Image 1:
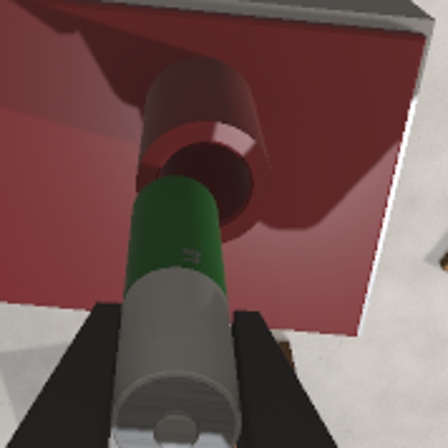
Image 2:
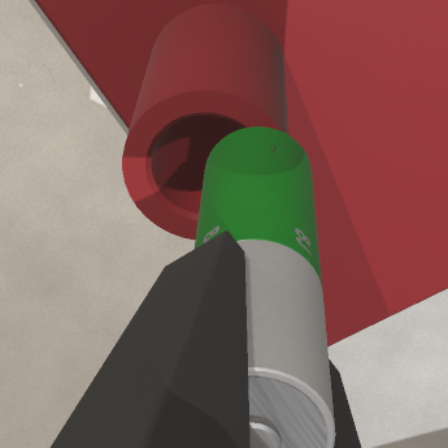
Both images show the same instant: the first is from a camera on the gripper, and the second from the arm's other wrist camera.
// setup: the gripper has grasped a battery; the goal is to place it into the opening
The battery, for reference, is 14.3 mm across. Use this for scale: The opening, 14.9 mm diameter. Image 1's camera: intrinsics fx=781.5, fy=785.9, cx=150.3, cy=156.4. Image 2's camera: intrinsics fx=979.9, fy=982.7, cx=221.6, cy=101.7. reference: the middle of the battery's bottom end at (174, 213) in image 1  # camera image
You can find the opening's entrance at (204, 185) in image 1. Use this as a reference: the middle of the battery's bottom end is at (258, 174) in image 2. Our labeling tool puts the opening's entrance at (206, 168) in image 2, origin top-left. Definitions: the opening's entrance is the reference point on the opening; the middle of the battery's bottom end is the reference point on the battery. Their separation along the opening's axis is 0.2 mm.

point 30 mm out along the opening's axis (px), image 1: (210, 285)
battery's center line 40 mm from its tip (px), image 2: (254, 364)
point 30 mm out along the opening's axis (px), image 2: (191, 298)
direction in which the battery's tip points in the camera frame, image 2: [0.04, -0.39, 0.92]
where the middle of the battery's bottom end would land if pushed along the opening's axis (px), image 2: (258, 173)
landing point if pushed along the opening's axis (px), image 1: (174, 213)
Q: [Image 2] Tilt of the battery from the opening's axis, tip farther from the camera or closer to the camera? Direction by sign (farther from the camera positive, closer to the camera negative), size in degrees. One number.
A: 0
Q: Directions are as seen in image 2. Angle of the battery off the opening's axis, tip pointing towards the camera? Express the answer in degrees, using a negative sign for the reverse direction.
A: 0
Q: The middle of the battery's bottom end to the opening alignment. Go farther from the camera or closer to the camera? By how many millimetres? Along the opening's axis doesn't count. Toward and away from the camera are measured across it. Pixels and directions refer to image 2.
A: closer, 0.3 mm
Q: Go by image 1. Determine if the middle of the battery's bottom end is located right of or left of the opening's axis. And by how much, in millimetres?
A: left, 5.0 mm
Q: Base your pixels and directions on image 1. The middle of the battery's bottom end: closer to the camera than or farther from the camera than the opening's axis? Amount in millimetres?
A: farther, 4.9 mm
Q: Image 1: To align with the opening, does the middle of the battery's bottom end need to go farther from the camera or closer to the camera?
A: closer
